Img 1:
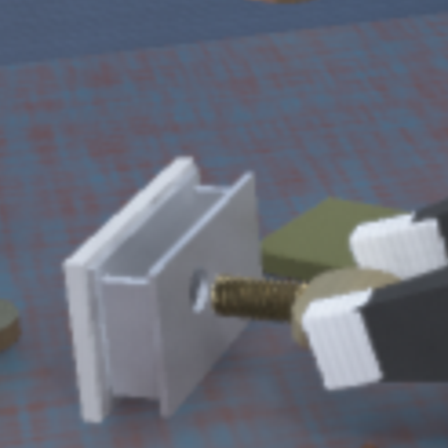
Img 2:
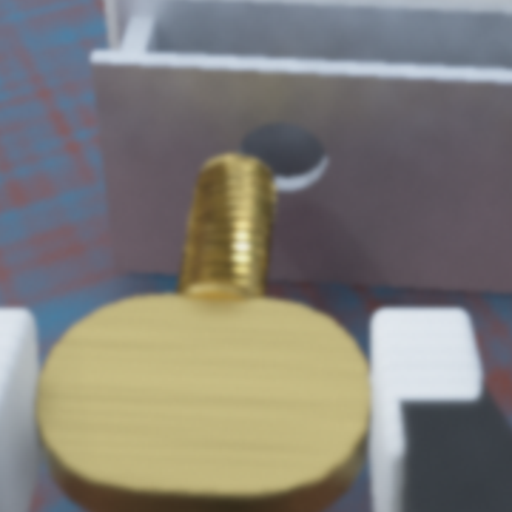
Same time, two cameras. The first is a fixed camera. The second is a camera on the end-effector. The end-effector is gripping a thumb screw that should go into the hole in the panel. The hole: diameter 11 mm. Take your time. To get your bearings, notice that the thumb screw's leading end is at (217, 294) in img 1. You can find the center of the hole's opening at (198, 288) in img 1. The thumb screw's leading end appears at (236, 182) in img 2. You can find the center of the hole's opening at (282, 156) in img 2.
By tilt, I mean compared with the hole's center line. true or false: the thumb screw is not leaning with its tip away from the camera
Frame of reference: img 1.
true
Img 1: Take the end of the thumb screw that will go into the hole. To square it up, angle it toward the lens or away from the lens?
Away from the lens
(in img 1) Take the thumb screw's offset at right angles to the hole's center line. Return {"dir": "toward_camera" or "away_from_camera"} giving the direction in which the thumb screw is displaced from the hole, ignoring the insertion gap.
{"dir": "toward_camera"}
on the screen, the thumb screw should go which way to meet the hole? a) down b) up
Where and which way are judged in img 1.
b
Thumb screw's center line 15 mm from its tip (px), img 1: (279, 301)
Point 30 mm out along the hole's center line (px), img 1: (320, 299)
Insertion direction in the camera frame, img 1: [-0.95, -0.08, 0.29]
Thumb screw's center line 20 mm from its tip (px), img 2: (218, 312)
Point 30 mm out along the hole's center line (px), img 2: (257, 342)
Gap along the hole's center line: 7 mm
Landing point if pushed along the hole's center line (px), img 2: (243, 146)
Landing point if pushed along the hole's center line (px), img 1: (190, 292)
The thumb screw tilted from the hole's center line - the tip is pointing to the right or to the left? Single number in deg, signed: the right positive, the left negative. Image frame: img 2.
-1
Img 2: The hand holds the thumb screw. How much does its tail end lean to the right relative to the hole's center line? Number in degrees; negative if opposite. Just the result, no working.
+1
